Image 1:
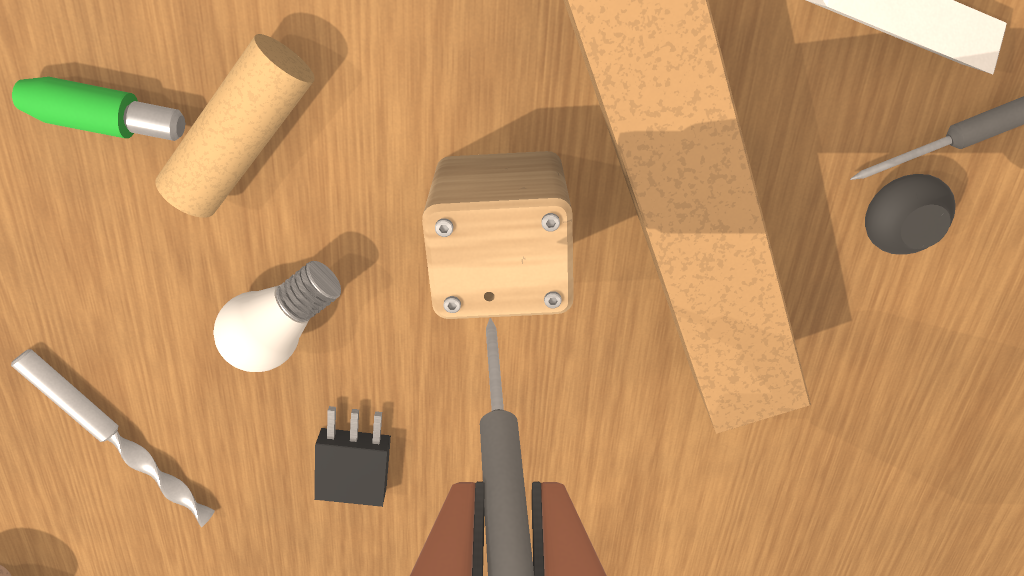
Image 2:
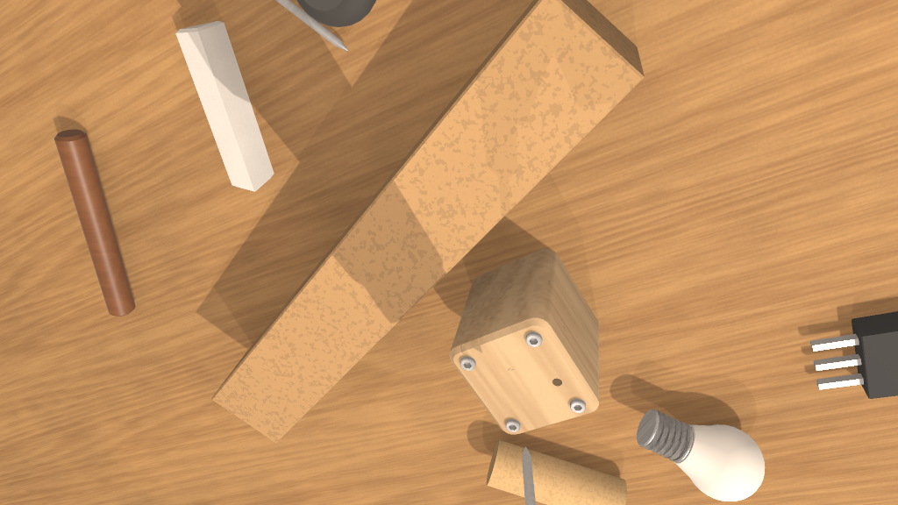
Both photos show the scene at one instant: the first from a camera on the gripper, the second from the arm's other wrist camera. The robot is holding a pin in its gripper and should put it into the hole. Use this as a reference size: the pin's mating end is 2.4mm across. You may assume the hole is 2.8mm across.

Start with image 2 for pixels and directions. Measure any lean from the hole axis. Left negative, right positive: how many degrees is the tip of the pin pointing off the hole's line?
-8°
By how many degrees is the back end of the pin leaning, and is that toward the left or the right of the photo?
8°, toward the right.
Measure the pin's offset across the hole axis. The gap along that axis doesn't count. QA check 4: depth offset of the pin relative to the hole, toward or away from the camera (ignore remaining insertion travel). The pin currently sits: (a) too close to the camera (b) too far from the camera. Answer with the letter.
b
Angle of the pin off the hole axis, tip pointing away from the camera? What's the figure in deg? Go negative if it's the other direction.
10
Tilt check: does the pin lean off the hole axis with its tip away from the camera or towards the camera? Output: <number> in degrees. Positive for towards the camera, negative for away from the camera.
-10
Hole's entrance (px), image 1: (489, 296)
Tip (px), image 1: (490, 318)
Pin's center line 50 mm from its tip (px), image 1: (506, 514)
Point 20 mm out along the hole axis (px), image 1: (487, 337)
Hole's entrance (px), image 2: (557, 382)
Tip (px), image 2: (525, 447)
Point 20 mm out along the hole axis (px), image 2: (552, 434)
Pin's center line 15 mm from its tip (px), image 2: (529, 488)
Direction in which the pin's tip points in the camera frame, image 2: [0.06, -0.36, 0.93]
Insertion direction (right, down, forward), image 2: [0.21, -0.50, 0.84]
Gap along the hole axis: 23.2 mm
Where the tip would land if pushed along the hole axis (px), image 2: (533, 386)
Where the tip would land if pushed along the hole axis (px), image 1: (492, 272)
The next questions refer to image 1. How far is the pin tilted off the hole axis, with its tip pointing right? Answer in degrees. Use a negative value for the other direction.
-5
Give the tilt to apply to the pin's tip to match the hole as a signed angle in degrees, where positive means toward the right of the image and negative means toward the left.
+5°
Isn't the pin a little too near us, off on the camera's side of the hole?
Yes
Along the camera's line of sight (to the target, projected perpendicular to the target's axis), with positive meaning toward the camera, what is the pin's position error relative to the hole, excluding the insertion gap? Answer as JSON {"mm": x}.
{"mm": 7.1}
